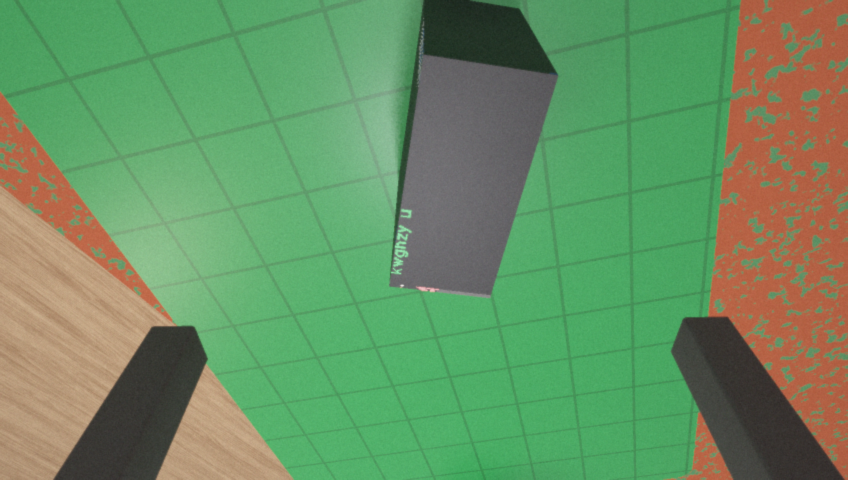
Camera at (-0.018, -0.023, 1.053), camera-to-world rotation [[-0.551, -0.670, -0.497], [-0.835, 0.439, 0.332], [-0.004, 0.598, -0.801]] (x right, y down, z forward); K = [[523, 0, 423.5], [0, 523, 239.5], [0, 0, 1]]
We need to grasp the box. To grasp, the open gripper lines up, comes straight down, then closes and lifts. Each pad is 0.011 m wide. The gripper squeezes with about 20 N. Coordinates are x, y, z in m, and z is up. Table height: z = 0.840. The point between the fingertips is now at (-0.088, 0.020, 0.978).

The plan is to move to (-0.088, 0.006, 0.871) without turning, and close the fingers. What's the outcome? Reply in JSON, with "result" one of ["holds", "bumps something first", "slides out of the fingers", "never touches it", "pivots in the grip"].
{"result": "holds"}
